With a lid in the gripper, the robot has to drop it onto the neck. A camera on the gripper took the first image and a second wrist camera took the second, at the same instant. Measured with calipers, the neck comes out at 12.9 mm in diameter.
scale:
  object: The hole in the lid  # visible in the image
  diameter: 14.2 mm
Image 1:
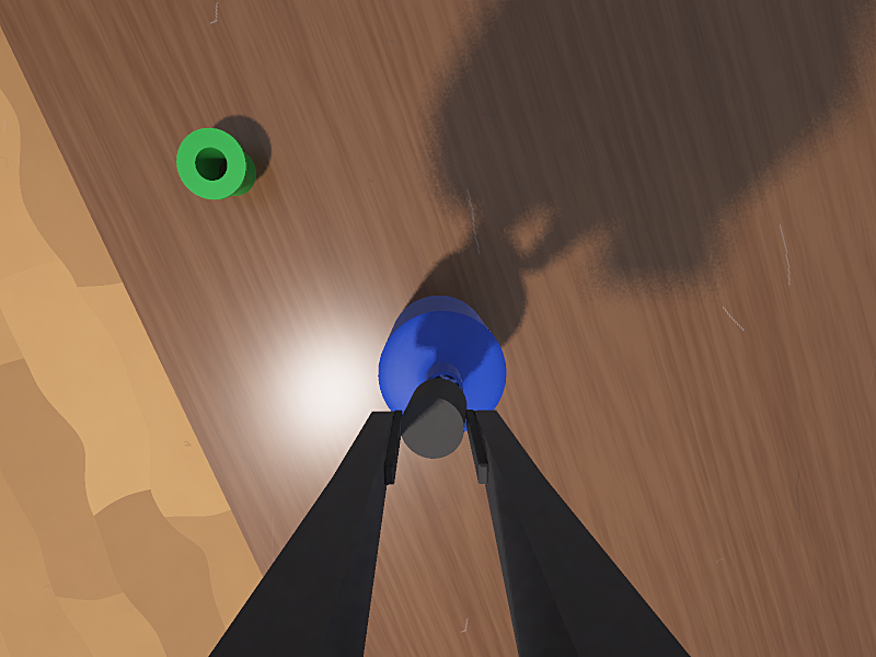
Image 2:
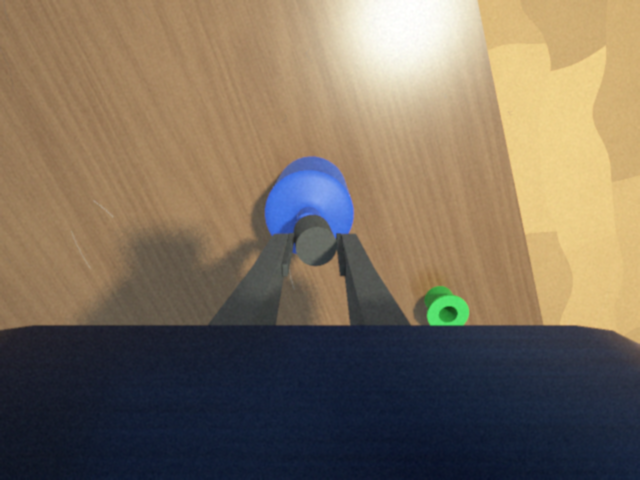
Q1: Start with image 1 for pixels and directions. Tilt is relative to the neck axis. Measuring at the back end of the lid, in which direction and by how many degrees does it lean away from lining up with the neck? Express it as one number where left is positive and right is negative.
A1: +7°

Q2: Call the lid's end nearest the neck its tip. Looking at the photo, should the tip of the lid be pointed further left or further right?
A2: It should be pointed further left.

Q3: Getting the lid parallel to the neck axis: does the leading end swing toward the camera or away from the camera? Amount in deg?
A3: toward, 1°

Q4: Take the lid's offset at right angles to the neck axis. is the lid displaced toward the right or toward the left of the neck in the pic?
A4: toward the left

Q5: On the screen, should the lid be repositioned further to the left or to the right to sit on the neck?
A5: It should be repositioned further to the right.

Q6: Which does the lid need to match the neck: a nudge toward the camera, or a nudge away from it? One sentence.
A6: It needs a nudge toward the camera.

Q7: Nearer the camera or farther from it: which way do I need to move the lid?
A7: Nearer the camera.
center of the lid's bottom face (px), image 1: (438, 405)
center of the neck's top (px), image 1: (444, 390)
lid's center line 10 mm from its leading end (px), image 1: (435, 415)
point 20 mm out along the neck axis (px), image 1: (446, 409)
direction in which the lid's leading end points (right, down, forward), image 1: [0.11, -0.16, 0.98]
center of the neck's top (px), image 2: (308, 225)
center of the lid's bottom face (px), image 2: (311, 232)
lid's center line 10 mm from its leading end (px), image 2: (314, 239)
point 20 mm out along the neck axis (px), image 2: (307, 238)
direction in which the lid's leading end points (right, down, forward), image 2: [-0.12, -0.33, 0.94]
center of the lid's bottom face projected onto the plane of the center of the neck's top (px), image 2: (312, 224)
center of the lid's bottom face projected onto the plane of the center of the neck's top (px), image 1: (438, 392)

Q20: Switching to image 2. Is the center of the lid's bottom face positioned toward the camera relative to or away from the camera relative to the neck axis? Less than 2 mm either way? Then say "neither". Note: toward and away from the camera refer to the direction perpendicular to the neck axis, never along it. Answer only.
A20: neither

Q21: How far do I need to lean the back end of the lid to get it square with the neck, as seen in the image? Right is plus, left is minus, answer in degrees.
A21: -7°
